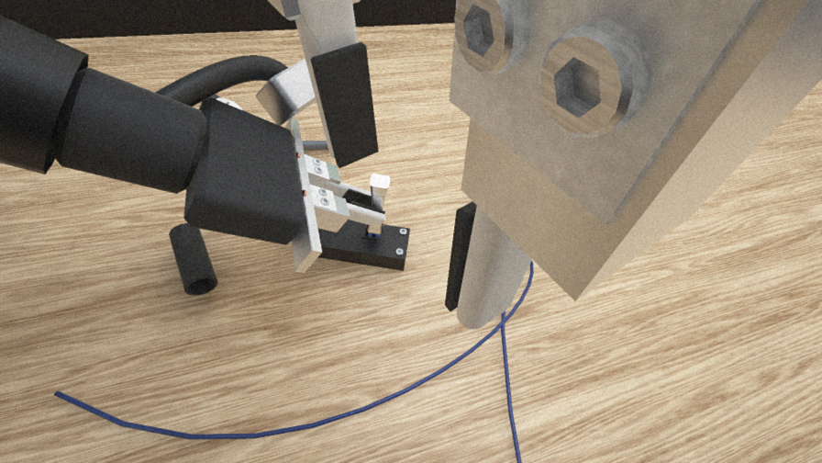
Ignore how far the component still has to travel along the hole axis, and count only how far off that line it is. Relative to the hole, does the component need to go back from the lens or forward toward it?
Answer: Back from the lens, 3.3 mm.
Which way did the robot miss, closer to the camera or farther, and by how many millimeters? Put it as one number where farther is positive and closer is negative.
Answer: -3.3 mm
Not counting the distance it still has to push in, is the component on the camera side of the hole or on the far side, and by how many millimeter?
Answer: On the camera side, 3.3 mm.
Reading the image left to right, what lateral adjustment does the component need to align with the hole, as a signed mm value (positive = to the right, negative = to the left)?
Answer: -3.1 mm
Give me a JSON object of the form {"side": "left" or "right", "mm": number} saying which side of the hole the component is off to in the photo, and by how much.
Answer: {"side": "right", "mm": 3.1}
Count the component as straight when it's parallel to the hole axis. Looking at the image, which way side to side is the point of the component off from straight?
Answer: Left
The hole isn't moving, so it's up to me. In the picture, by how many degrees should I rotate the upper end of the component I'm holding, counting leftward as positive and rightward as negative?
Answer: 3°
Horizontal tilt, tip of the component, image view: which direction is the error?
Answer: Left
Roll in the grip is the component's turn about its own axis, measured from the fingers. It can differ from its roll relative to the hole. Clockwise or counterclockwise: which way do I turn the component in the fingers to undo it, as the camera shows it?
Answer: counterclockwise
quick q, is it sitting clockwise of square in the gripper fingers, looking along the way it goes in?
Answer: yes
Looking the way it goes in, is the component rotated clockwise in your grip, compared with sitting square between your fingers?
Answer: Yes
